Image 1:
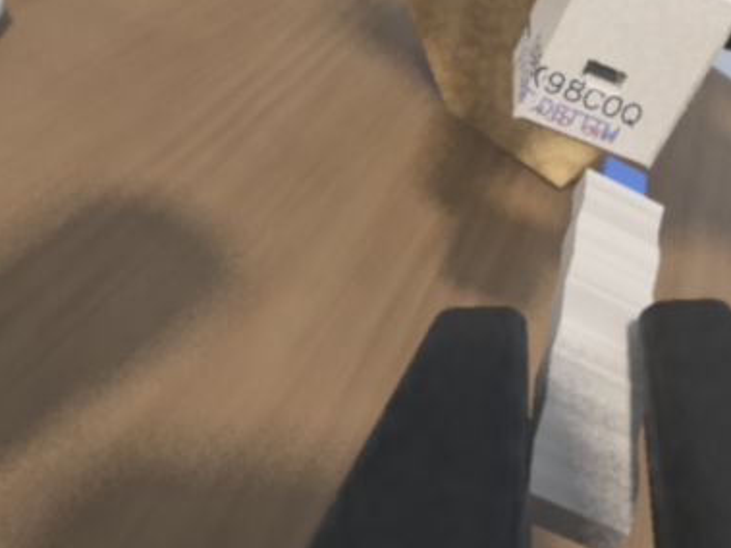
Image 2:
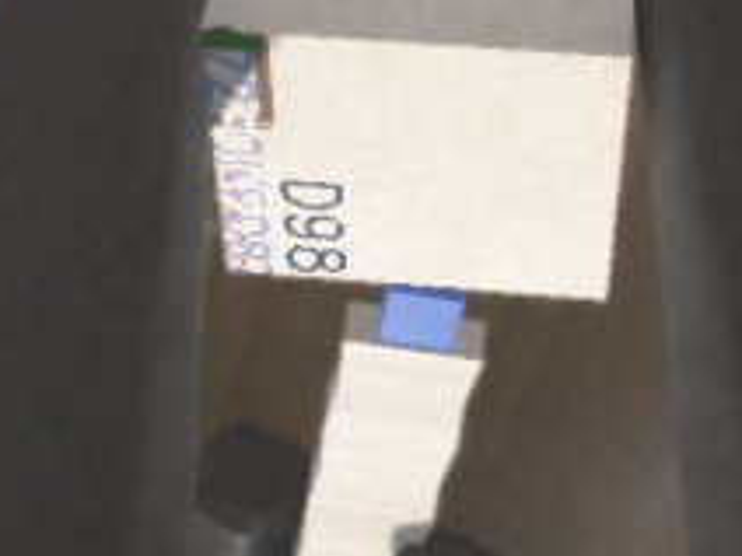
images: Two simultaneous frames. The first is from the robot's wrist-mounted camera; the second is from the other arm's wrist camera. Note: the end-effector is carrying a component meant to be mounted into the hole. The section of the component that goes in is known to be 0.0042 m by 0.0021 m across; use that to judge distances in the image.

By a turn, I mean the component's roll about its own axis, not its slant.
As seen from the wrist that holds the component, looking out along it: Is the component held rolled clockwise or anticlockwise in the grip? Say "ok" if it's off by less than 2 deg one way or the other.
Clockwise
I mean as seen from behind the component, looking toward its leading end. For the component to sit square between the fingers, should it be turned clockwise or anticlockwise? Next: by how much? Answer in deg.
Anticlockwise, 28 deg
